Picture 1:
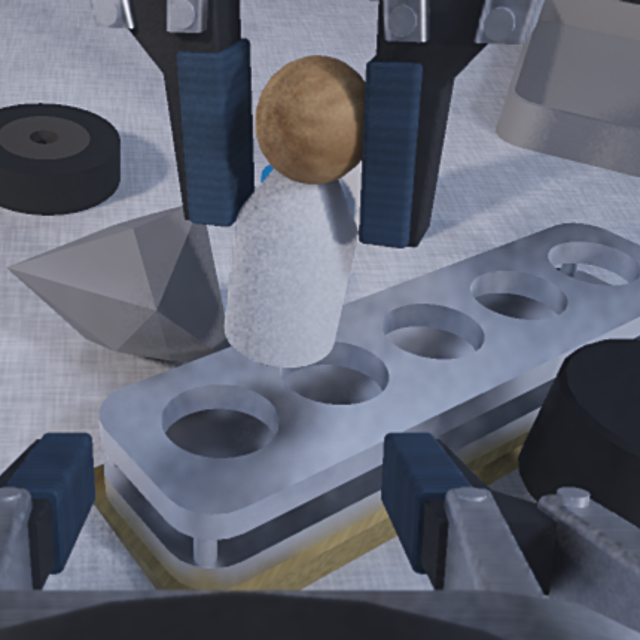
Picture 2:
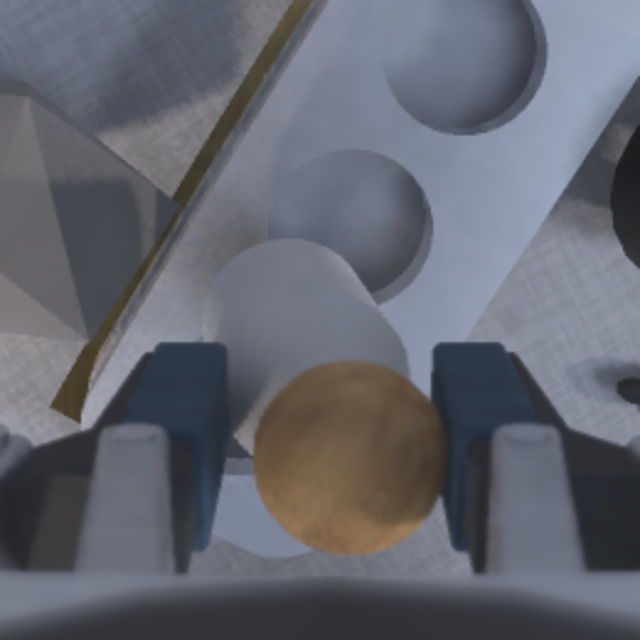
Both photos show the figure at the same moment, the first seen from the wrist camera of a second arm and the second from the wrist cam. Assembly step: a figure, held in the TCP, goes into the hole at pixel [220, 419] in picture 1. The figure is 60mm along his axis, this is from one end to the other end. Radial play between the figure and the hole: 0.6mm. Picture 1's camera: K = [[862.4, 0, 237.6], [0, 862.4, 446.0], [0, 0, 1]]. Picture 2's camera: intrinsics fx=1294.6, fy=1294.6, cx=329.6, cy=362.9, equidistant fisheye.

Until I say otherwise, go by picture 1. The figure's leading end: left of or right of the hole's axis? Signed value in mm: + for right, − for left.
12.2
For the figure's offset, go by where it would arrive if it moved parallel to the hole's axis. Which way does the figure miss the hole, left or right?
right
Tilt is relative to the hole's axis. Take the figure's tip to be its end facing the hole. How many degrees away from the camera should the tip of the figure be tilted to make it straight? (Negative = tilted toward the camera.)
-4°
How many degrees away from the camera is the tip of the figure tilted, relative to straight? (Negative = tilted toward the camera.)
4°
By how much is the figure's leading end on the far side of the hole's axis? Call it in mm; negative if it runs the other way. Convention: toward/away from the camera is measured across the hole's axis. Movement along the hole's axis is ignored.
14.9
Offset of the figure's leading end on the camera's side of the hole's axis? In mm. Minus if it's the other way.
-14.9
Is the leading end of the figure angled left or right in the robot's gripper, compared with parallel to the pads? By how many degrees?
left, 11°
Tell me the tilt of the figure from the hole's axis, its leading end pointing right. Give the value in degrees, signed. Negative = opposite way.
-4
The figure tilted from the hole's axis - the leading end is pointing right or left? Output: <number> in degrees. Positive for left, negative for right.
4
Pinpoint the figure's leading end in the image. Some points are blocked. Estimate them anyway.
(279, 333)
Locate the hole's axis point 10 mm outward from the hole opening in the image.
(221, 383)
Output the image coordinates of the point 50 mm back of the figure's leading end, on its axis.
(315, 116)
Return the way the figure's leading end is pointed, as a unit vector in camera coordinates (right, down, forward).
[-0.10, 0.71, 0.70]
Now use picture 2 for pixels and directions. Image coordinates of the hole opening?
(242, 402)
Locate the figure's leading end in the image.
(284, 318)
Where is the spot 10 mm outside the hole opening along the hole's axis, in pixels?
(244, 425)
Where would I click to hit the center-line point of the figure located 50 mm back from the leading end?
(351, 461)
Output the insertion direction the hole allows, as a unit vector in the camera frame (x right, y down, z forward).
[-0.09, -0.33, 0.94]
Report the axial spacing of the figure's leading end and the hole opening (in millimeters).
13.5 mm
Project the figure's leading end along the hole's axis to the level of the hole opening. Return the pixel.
(279, 293)
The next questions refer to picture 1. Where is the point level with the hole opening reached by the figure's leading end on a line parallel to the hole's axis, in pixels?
(275, 382)
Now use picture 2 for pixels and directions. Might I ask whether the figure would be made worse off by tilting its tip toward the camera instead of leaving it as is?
Yes
